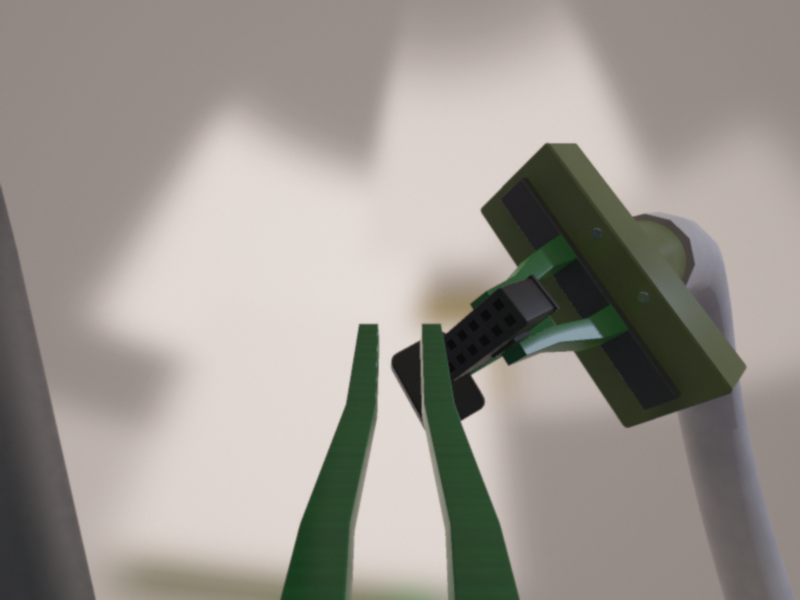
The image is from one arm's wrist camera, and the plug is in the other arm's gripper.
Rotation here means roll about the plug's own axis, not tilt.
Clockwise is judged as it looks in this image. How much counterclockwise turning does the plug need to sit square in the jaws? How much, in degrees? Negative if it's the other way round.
-4.4
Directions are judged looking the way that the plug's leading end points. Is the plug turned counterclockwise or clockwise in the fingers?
clockwise
